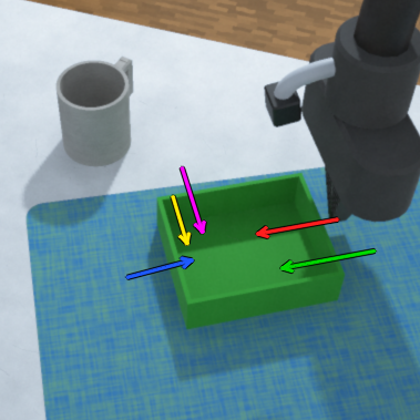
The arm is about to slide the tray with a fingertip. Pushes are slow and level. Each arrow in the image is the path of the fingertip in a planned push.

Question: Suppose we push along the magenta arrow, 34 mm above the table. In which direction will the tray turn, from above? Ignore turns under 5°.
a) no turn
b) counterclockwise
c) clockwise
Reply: b
